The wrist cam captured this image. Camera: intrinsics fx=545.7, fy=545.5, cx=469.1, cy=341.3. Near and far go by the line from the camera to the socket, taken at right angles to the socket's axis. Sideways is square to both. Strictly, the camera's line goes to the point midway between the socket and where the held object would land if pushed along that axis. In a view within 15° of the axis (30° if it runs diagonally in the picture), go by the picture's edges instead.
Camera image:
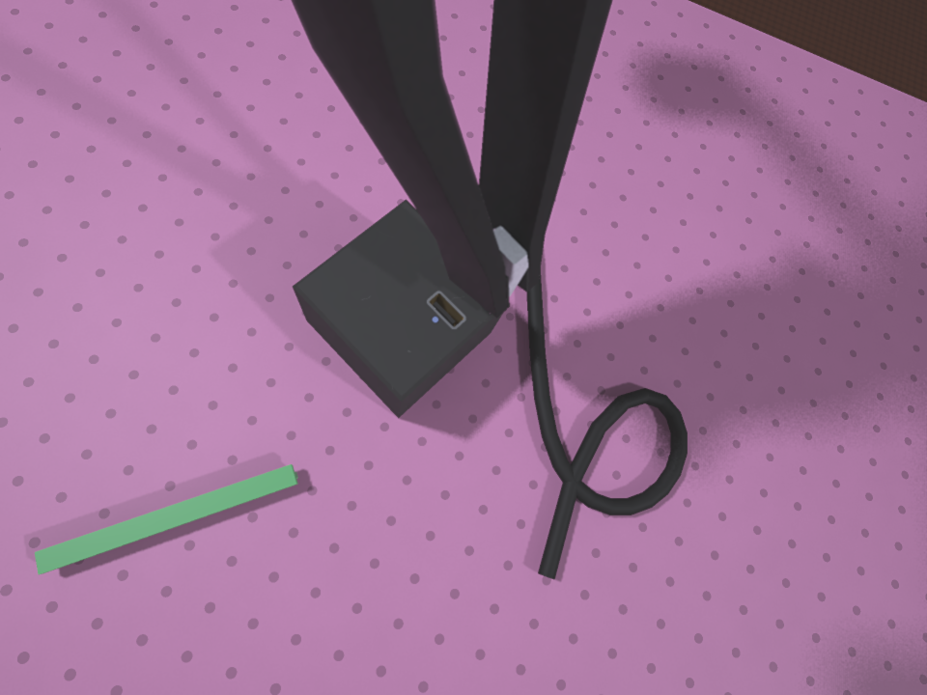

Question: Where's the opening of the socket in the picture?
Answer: (446, 310)
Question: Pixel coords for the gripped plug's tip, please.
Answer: (481, 298)
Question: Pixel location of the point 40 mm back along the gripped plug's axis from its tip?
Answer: (507, 245)
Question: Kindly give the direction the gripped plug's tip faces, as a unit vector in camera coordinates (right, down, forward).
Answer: [-0.15, 0.28, 0.95]
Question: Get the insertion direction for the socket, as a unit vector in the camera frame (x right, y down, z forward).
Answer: [-0.15, 0.28, 0.95]
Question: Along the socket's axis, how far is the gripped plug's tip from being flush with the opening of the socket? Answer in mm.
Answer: 3 mm
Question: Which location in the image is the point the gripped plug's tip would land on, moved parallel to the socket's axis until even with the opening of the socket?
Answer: (480, 301)
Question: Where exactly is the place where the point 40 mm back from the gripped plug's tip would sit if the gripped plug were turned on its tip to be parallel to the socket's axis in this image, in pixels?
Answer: (506, 245)
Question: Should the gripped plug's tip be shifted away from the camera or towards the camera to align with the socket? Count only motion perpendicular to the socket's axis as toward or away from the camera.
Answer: towards
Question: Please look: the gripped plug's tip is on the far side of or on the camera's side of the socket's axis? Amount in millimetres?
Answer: far side, 8 mm
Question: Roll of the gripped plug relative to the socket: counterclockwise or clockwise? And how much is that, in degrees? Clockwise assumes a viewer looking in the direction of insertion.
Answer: clockwise, 2 degrees
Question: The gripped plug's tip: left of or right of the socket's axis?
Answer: right
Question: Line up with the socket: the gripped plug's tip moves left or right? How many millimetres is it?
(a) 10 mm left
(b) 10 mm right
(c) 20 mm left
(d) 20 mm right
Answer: a
